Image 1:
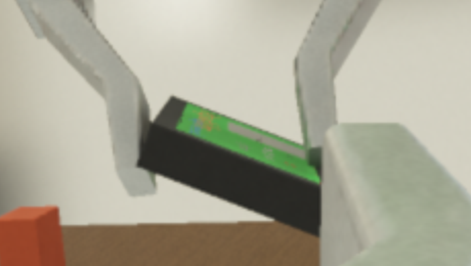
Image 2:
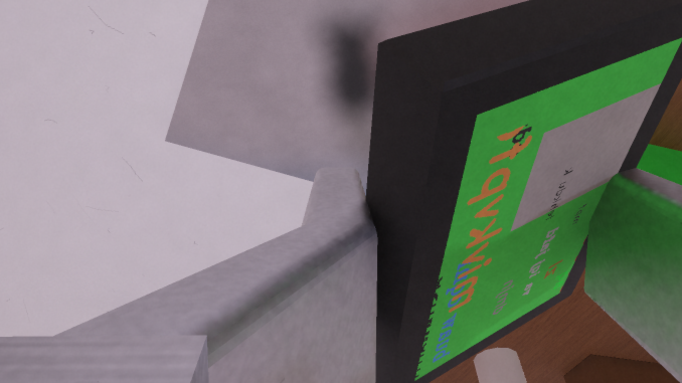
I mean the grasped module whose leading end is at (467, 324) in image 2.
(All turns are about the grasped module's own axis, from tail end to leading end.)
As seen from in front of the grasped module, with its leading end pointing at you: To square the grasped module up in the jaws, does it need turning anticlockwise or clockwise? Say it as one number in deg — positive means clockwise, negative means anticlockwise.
-28

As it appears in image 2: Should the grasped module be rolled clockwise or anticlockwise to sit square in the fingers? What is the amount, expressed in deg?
clockwise, 28 deg

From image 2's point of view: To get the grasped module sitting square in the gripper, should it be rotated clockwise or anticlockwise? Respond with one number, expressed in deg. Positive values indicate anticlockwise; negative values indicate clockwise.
-28
